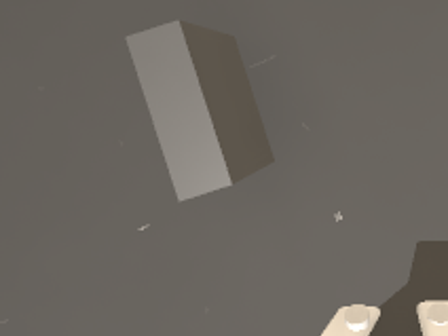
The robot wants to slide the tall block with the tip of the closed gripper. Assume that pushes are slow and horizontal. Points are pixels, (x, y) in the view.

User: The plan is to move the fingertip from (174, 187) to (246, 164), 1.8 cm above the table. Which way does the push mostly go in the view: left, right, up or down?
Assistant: right

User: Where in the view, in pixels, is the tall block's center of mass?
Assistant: (210, 107)

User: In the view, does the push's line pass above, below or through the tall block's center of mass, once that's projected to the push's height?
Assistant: Below it

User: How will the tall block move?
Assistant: It slides, and turns counterclockwise by about 35° (seen from above).
